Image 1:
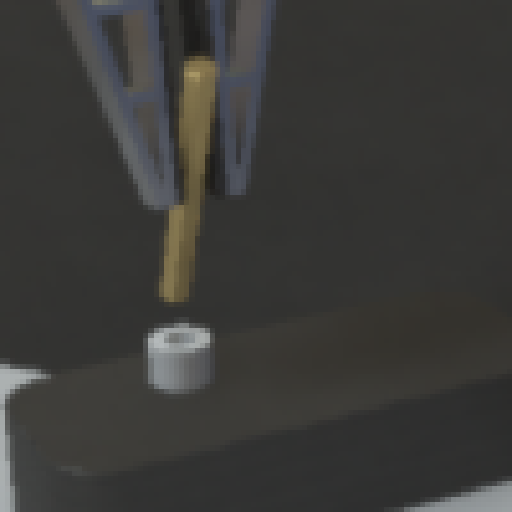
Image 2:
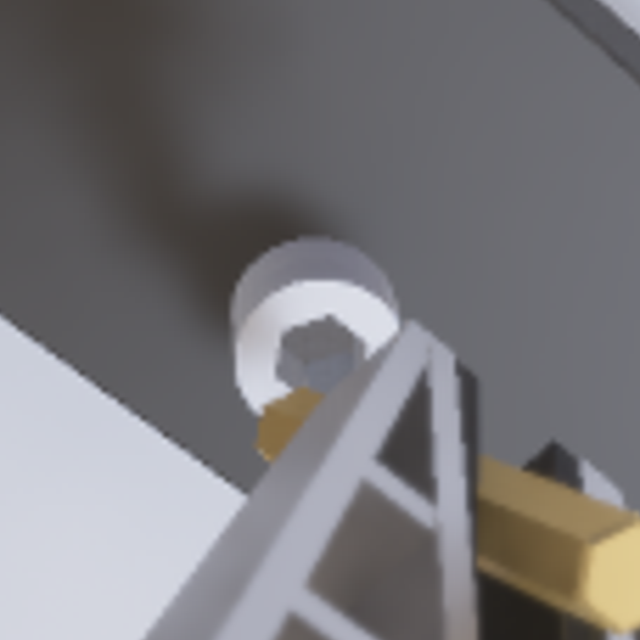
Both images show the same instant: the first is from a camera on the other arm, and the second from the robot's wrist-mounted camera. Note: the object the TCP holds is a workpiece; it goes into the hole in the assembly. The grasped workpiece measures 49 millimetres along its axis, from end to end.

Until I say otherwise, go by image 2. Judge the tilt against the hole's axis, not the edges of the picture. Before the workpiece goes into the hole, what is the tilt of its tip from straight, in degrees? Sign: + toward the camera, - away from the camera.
-14°

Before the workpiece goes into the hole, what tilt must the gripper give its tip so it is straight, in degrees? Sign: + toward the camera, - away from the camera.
+14°

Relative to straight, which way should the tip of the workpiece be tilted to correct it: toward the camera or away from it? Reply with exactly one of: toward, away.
toward

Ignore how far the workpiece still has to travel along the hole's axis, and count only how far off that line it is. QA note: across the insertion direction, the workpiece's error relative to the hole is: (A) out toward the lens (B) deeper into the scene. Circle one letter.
B

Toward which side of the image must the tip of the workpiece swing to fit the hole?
Right

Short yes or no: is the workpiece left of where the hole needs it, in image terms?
Yes

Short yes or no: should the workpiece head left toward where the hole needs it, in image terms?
No
